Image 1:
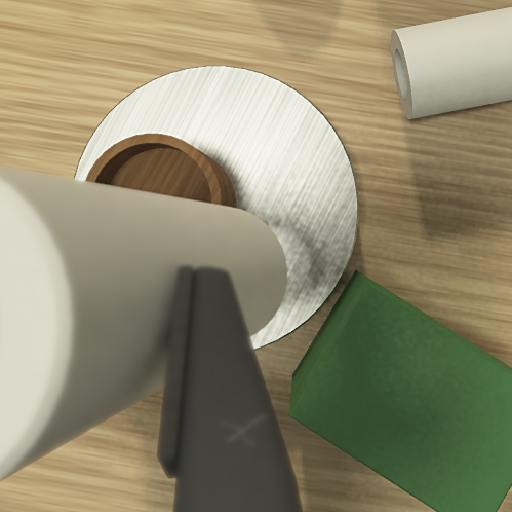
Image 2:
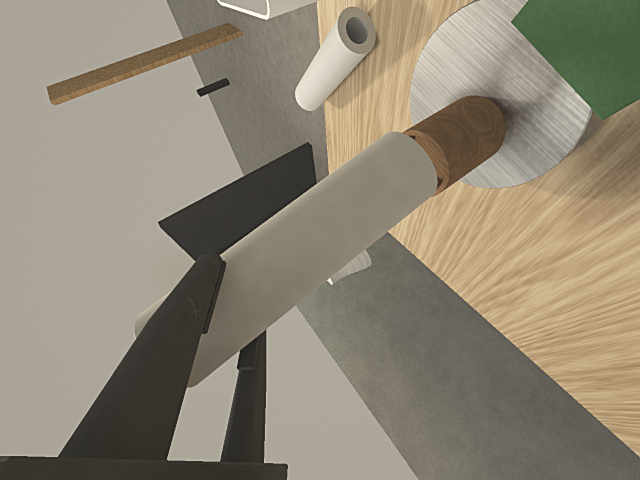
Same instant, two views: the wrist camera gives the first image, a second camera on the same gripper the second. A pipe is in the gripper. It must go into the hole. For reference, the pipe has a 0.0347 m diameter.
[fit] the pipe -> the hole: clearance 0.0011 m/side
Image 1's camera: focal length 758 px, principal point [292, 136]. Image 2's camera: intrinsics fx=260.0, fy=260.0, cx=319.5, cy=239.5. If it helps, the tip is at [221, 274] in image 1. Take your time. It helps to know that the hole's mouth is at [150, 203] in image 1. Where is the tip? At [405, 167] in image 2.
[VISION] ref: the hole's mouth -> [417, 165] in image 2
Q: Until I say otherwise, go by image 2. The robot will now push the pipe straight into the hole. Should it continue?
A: No. Tilt the pipe's back end 4 degrees up in the image and 7 degrees closer to the camera, pivoting on its tip. Shift the pipe 2.5 mm down in the image and 31.3 mm farther from the camera. Then guide it straight in.
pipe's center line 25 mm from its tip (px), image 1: [192, 279]
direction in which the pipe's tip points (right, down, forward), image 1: [0.16, 0.13, 0.98]
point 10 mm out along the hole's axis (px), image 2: [405, 173]
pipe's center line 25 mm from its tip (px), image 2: [363, 199]
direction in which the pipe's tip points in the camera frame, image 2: [0.78, -0.61, 0.13]
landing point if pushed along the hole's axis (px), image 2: [453, 136]
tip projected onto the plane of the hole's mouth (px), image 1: [233, 266]
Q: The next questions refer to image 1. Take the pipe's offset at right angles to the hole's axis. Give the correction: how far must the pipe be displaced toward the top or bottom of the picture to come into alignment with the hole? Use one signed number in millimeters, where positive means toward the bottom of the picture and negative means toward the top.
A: -18.8 mm
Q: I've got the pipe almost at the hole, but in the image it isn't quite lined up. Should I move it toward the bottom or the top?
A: top
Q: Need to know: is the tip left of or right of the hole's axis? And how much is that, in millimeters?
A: 25.1 mm right
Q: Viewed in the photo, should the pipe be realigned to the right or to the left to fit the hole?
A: Left
